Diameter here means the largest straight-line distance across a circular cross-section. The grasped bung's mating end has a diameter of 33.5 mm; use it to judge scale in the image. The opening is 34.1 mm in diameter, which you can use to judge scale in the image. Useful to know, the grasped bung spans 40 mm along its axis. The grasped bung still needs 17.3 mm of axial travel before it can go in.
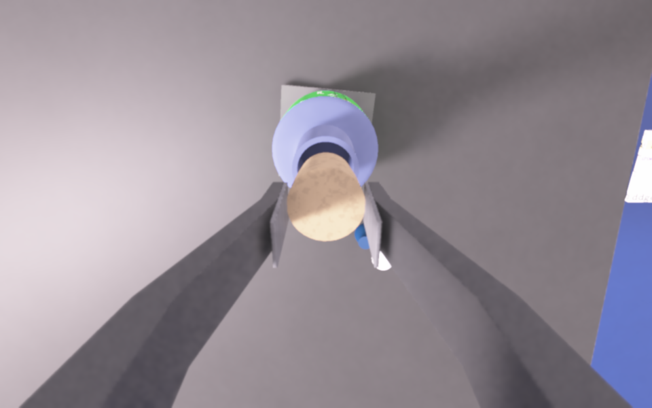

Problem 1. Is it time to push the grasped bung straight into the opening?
Yes. It's lined up and straight, so slide it straight in.
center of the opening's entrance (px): (325, 169)
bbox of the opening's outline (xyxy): [297, 141, 353, 196]
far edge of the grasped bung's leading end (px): (326, 203)
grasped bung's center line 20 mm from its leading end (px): (326, 190)
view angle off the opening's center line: 16°
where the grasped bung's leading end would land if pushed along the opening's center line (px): (325, 169)
